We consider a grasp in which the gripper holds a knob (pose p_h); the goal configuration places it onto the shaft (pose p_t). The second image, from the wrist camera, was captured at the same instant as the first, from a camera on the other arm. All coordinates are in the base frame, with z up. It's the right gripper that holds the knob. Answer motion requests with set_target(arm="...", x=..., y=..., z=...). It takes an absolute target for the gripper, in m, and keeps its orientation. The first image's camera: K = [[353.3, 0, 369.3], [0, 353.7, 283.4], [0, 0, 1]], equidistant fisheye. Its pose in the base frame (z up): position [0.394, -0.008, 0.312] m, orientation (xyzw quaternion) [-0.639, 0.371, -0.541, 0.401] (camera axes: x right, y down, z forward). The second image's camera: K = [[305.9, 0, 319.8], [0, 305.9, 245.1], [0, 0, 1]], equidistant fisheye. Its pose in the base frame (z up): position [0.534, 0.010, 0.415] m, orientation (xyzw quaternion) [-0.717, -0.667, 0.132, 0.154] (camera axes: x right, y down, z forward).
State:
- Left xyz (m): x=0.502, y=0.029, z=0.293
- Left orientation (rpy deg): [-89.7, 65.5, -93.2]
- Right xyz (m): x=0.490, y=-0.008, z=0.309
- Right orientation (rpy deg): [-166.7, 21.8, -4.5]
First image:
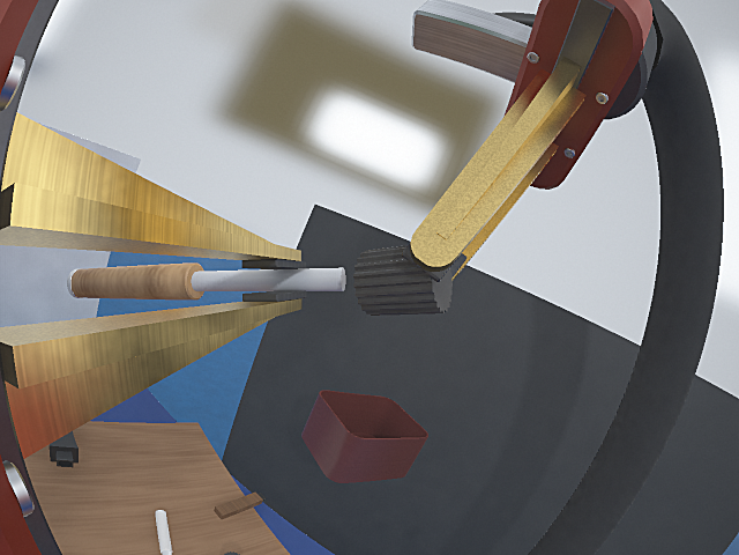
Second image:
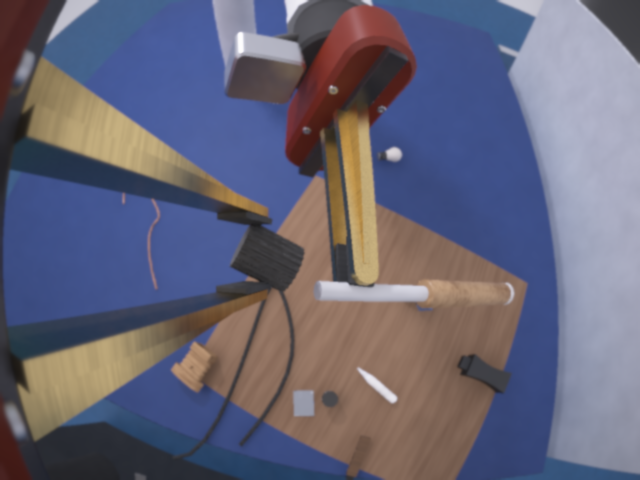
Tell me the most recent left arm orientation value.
[-89.7, 65.5, -93.2]

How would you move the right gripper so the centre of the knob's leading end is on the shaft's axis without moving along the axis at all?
set_target(arm="right", x=0.498, y=-0.008, z=0.310)
